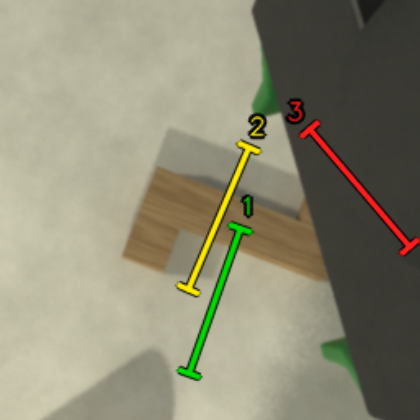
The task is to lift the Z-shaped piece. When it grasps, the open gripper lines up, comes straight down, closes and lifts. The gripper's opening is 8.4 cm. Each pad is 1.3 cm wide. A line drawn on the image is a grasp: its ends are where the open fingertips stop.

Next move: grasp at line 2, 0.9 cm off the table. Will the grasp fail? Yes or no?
No
